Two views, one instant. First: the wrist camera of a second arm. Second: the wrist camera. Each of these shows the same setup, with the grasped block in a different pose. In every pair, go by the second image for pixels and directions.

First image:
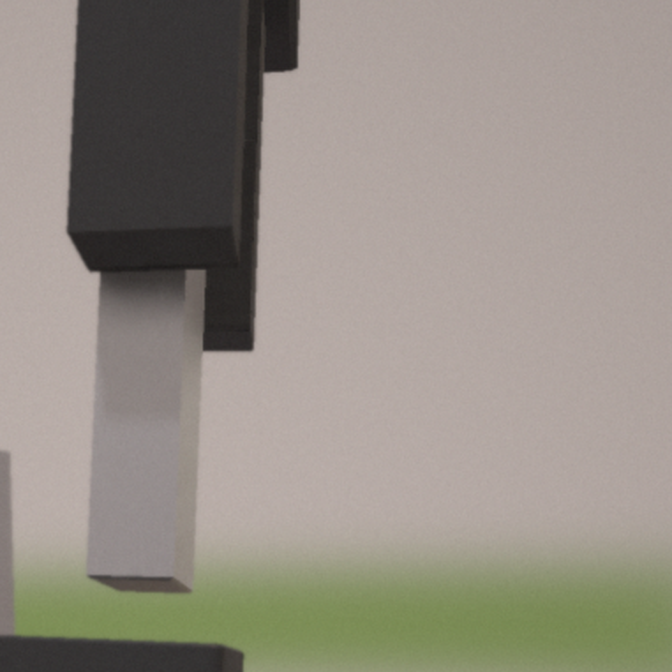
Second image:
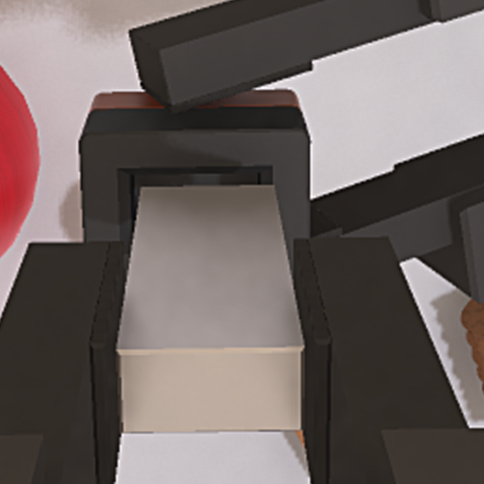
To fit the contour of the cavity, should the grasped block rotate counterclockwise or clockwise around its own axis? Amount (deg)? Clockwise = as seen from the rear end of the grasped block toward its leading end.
0.0°

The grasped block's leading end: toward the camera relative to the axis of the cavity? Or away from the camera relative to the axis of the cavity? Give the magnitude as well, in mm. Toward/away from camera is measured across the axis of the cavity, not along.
1.6 mm toward

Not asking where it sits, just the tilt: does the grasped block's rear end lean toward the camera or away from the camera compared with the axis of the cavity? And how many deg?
0.0°

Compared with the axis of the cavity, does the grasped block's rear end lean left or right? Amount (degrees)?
0.0°
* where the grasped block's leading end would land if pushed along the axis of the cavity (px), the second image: (207, 200)

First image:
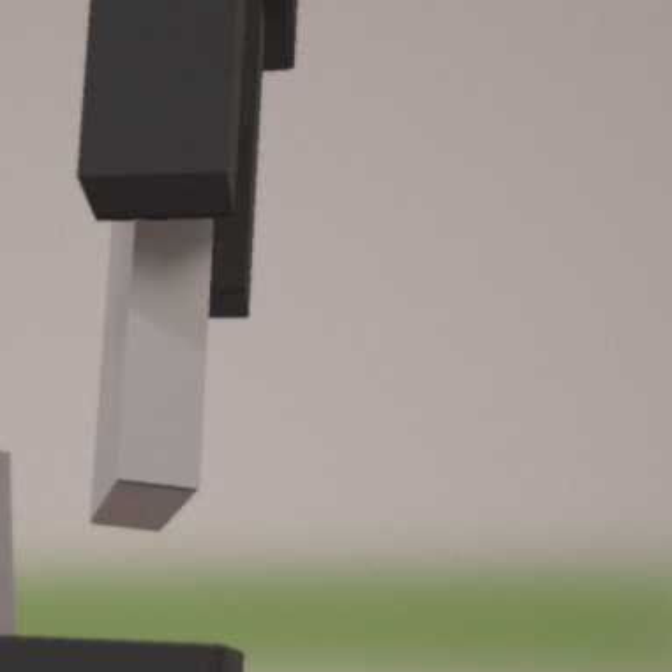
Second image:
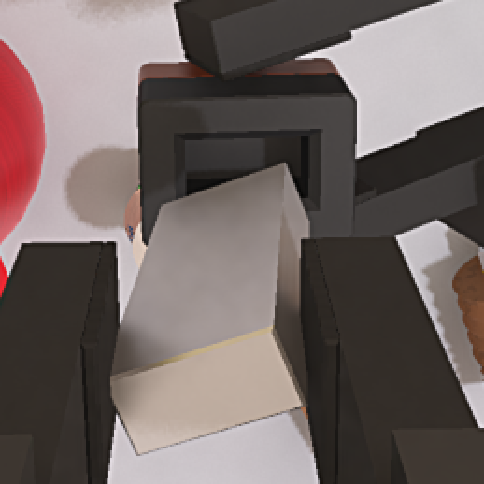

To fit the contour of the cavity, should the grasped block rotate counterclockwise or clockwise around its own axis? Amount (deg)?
21.0° clockwise

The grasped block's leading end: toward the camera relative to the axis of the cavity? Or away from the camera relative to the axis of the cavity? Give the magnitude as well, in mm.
0.7 mm toward

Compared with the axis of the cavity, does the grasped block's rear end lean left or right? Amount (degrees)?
7.9° left
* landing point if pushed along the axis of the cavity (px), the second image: (227, 173)

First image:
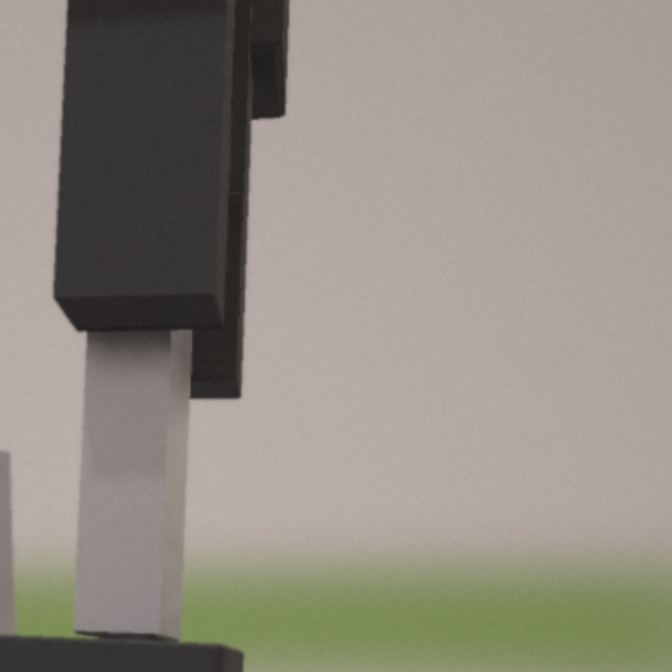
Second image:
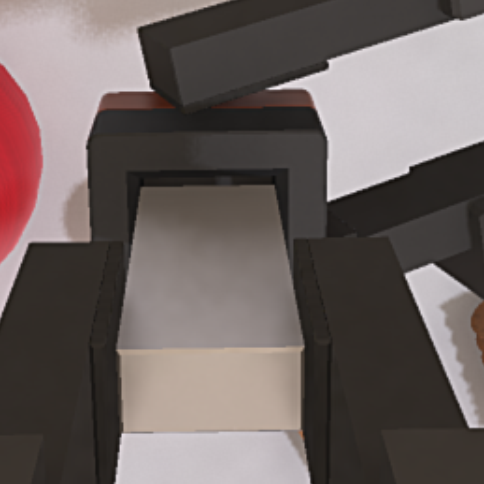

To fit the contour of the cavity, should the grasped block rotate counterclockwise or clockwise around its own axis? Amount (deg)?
0.0°

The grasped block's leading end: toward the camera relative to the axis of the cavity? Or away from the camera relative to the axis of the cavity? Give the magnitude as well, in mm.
0.0 mm

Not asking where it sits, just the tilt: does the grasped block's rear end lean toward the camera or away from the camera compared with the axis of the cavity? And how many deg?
0.0°

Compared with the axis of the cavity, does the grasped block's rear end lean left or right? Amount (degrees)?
0.0°
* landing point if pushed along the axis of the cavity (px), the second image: (208, 215)

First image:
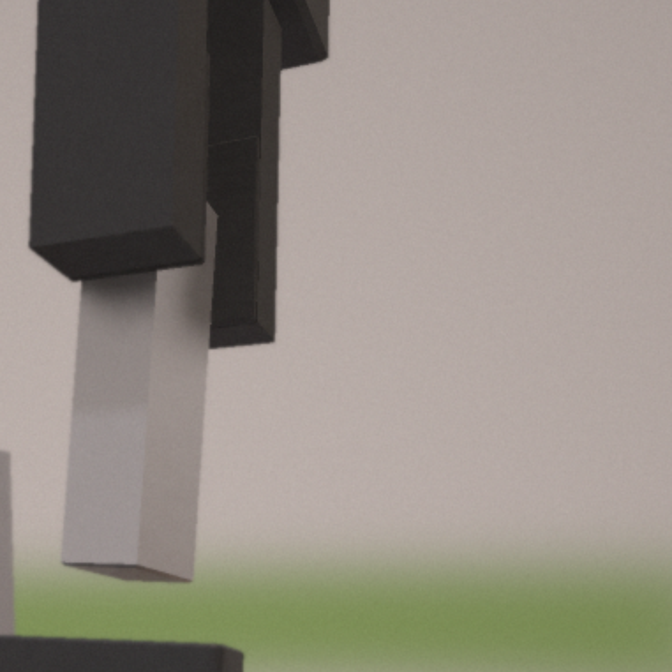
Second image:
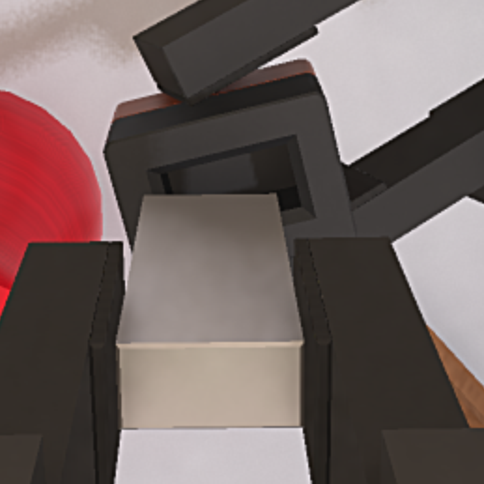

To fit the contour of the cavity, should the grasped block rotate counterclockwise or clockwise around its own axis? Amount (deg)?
13.2° counterclockwise

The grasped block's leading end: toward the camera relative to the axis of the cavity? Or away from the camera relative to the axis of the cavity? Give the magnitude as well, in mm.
1.7 mm away

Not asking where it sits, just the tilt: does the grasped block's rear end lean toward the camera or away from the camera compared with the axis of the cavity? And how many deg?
1.5° toward

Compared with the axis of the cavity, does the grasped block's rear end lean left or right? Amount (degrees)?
0.2° left
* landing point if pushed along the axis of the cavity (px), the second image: (210, 205)

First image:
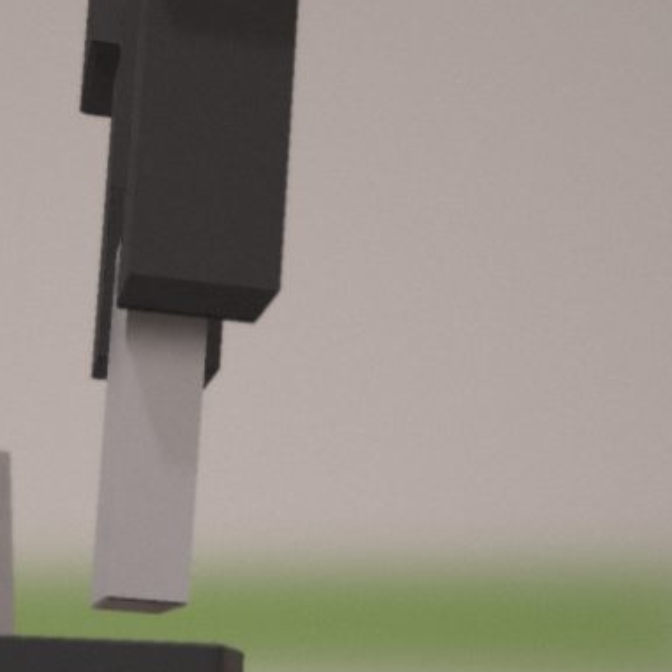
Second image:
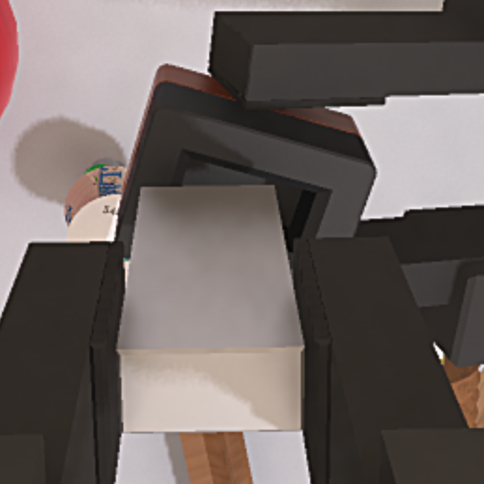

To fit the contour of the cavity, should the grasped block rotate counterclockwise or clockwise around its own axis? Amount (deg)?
17.5° clockwise

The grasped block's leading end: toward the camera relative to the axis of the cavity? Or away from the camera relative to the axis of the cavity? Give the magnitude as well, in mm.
1.6 mm toward

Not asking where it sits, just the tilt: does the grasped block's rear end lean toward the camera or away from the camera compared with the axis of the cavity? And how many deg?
1.8° toward

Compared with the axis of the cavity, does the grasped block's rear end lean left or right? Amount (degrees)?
0.5° left
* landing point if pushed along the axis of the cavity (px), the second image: (207, 204)
